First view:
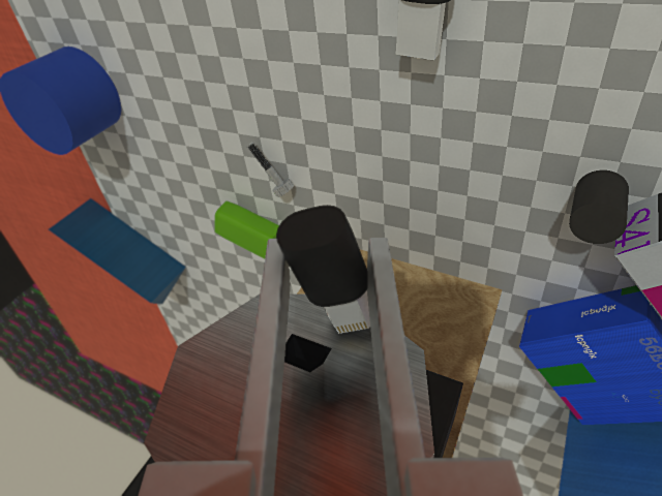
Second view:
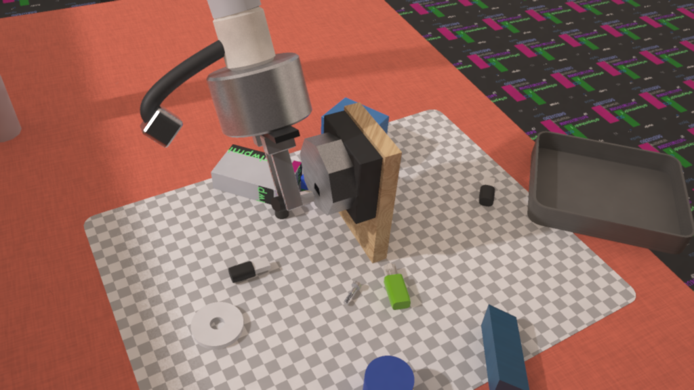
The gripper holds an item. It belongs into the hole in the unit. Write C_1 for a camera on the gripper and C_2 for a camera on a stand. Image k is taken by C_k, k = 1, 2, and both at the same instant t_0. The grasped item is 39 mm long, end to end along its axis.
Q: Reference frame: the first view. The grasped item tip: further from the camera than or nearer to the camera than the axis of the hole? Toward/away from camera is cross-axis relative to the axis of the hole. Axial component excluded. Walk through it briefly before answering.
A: The first view: tip at (353, 317), hole at (303, 353)
The second view: tip at (310, 195), hole at (317, 188)
Let g be the gap along the axis, d the offset away from the first view's camera, and s the offset to the right in the first view
s ≈ 14.5 mm
In the first view it looks 7.6 mm out along the axis: 0.58 g + 0.81 d - 0.07 s = 7.6
In the second view it looks 7.7 mm out along the axis: 0.95 g + 0.09 d + 0.29 s = 7.7
Solving: g = 2.9 mm, d = 8.6 mm
Answer: further
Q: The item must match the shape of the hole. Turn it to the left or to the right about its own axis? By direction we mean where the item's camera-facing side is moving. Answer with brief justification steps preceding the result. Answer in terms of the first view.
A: Across its tip, its midline runs from (332, 321) to (374, 313)
Matched to the hole, that would run from (334, 312) to (373, 322)
So it's rolled about 26° to the right
Answer: left
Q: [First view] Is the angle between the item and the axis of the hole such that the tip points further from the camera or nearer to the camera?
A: further
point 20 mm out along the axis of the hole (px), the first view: (296, 305)
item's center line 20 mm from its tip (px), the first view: (333, 276)
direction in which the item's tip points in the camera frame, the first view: [0.28, 0.62, 0.73]
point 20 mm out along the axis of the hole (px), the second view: (297, 194)
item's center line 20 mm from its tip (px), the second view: (293, 200)
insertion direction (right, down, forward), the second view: [0.90, -0.28, 0.35]
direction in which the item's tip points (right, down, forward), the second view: [0.79, -0.21, 0.58]
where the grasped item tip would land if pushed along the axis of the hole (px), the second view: (313, 194)
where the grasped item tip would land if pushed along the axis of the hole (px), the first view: (353, 323)
